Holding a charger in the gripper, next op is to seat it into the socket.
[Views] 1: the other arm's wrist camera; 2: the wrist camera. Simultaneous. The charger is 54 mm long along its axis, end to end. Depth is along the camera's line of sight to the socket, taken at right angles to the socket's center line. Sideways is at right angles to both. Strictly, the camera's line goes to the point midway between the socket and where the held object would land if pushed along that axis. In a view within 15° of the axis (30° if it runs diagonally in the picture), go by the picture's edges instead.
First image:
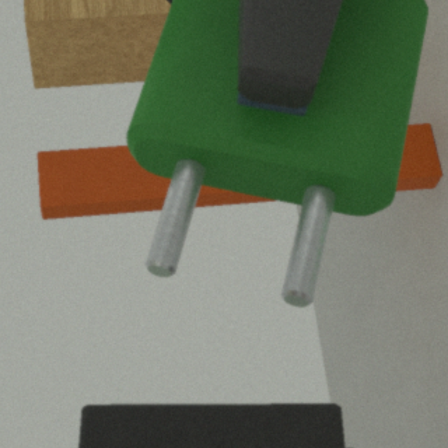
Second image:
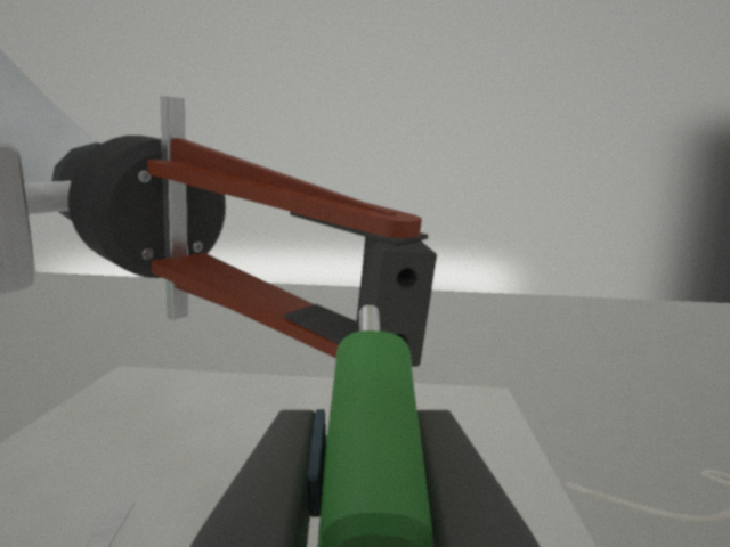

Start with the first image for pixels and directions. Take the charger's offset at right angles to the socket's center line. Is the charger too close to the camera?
Yes.
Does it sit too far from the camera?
No.
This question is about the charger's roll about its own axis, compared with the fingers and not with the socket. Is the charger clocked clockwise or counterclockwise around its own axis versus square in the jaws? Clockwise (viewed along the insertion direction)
Clockwise
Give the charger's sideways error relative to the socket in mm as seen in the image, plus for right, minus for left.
+2.3 mm
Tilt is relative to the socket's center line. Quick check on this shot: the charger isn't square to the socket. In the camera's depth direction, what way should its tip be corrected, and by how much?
Toward the camera, 9.2°
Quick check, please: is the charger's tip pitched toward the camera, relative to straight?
No
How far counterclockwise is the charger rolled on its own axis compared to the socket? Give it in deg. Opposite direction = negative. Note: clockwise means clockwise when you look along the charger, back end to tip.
0.3
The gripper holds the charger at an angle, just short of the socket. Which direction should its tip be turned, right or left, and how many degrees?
Right, 14.3 degrees
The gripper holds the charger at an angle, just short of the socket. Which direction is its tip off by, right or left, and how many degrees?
Left, 14.3 degrees
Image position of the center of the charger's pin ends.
(227, 286)
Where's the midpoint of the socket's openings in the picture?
(211, 429)
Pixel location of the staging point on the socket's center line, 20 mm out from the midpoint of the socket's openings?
(210, 306)
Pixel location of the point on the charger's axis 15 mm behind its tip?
(251, 193)
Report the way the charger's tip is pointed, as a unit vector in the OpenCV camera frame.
[-0.25, 0.83, -0.51]
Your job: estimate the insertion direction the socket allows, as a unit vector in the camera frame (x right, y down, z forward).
[0.00, 0.75, -0.66]
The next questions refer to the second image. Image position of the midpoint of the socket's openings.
(402, 311)
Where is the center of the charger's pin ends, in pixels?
(364, 343)
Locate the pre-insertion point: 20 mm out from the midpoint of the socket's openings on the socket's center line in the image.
(425, 346)
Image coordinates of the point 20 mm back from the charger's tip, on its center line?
(364, 410)
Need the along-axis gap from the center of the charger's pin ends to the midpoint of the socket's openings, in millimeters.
14.4
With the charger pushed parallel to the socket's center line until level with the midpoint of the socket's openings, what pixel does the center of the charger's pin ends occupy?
(354, 318)
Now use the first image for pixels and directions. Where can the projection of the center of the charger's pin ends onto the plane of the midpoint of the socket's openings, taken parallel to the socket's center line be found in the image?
(228, 380)
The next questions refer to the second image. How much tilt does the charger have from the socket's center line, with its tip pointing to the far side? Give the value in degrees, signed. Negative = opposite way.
-7.5
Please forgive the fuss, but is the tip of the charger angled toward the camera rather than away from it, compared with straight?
Yes
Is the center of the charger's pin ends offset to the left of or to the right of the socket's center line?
Left
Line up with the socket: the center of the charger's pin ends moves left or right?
Right
